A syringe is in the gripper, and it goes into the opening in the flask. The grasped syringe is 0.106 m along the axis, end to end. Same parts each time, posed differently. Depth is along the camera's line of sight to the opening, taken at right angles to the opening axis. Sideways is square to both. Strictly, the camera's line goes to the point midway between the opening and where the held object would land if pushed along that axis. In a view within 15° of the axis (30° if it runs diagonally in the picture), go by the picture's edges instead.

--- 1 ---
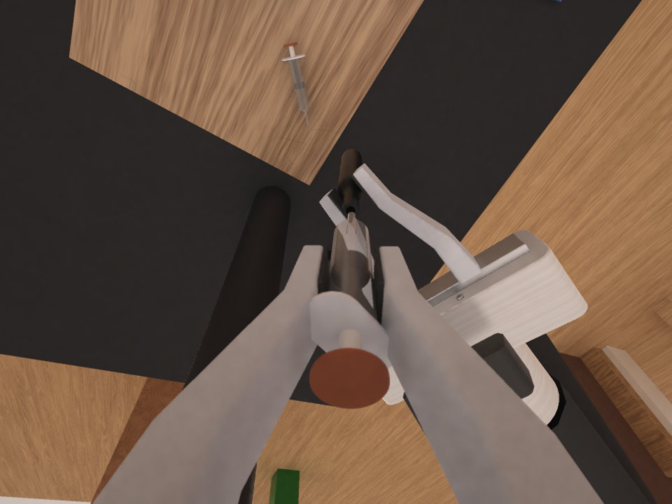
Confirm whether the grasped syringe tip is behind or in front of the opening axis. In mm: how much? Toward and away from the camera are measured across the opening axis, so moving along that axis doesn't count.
In front, 1.6 mm

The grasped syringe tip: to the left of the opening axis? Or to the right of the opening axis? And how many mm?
Right, 0.6 mm

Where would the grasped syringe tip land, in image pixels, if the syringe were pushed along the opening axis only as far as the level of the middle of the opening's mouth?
(351, 207)

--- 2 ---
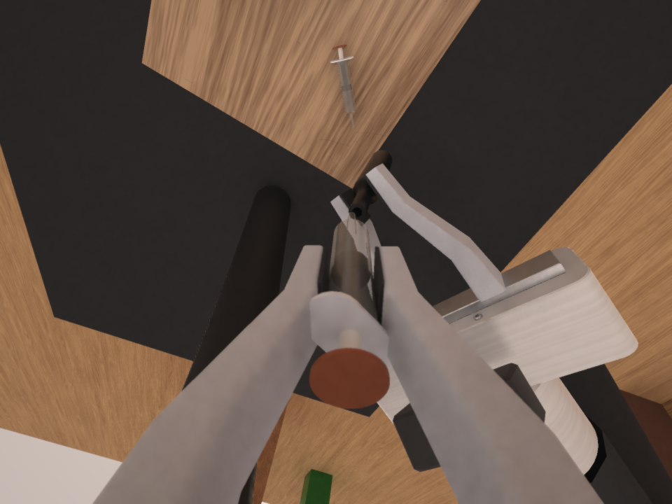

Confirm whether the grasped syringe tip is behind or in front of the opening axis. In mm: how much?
Behind, 2.8 mm

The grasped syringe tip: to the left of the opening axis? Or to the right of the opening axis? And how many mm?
Left, 1.9 mm

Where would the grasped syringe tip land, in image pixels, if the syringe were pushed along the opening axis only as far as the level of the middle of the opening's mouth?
(351, 215)

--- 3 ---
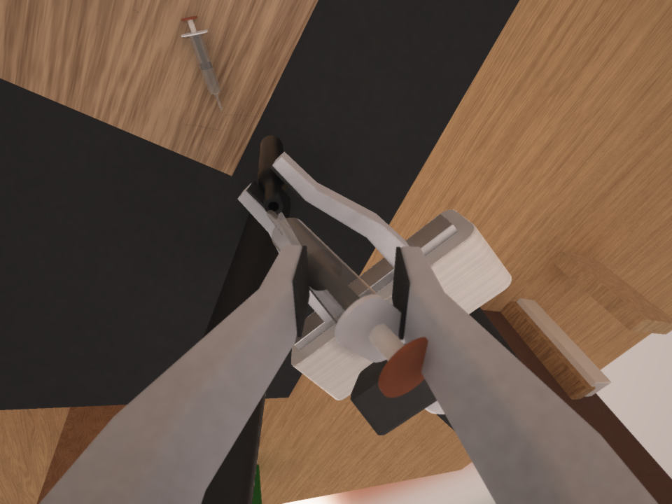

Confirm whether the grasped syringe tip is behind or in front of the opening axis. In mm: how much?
Behind, 3.1 mm

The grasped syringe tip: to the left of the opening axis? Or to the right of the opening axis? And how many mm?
Left, 1.8 mm

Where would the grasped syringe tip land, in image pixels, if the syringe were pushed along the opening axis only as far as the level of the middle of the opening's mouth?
(270, 212)

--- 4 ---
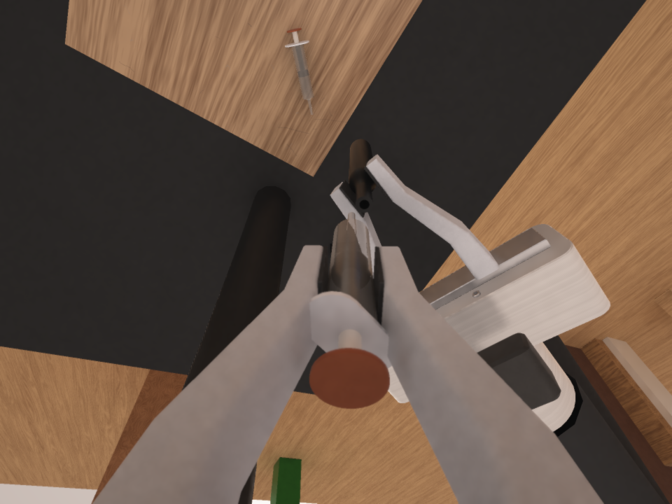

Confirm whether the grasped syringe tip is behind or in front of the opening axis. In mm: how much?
Behind, 4.0 mm

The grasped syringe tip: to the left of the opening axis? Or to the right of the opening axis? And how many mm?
Left, 6.8 mm

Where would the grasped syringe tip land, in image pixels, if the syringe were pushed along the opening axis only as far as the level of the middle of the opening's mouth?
(351, 212)

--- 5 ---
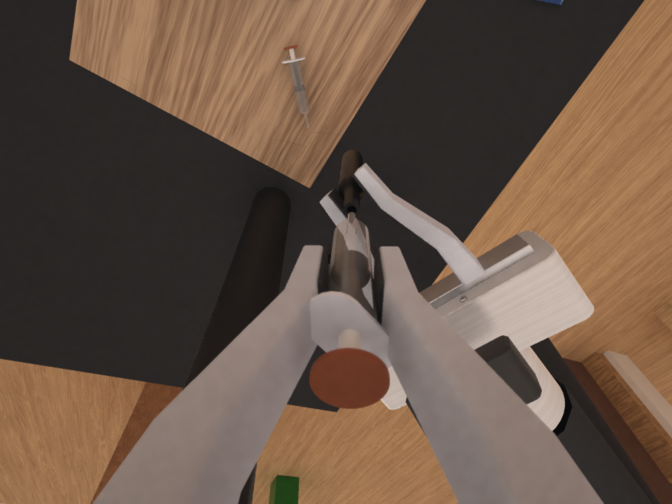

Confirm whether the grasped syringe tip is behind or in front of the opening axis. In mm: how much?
0.0 mm

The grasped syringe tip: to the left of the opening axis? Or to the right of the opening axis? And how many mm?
0.0 mm

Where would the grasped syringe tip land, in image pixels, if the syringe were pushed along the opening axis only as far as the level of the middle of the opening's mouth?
(351, 210)

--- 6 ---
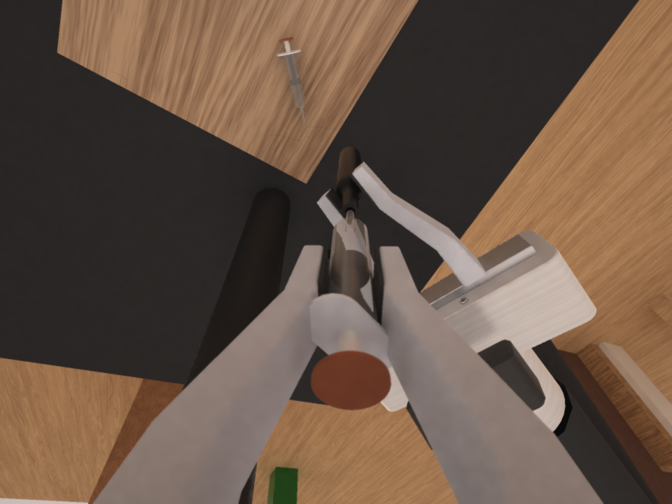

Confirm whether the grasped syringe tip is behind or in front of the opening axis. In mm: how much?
0.0 mm

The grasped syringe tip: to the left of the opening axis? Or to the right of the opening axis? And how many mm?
0.0 mm

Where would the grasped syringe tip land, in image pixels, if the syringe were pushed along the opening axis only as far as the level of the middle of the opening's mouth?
(350, 212)

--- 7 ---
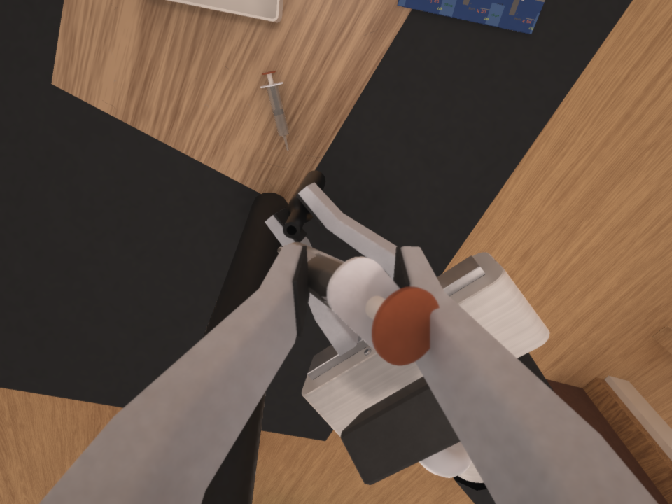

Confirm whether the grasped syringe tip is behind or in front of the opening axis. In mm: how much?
Behind, 10.8 mm

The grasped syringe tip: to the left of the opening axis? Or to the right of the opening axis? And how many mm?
Left, 0.5 mm

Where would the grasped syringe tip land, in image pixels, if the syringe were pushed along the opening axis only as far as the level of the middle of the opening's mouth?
(282, 246)
